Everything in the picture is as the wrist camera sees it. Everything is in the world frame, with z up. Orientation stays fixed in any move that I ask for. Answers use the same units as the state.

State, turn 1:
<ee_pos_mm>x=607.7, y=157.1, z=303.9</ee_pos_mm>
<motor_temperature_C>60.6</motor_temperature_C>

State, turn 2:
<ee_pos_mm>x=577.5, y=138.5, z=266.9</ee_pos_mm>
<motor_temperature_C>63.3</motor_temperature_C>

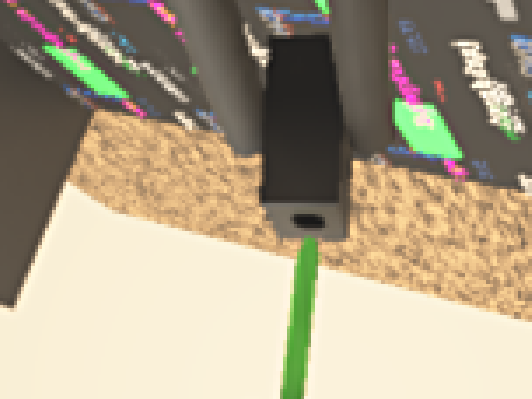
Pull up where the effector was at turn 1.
x=607.7, y=157.1, z=303.9
